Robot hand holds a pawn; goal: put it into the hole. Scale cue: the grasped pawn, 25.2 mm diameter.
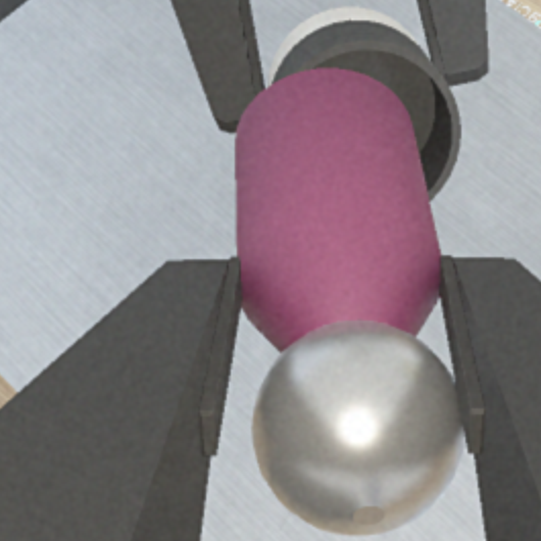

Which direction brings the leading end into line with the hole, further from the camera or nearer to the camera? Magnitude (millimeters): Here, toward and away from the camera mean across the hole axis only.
Further, 2.0 mm

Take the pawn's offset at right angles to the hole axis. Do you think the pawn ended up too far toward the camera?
Yes

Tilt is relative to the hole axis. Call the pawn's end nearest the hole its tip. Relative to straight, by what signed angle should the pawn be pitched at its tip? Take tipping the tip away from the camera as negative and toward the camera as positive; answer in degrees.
-19°

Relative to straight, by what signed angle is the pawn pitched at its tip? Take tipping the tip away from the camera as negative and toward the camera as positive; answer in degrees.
+19°
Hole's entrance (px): (365, 137)
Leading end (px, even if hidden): (324, 143)
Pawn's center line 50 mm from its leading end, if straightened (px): (353, 281)
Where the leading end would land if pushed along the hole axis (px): (322, 135)
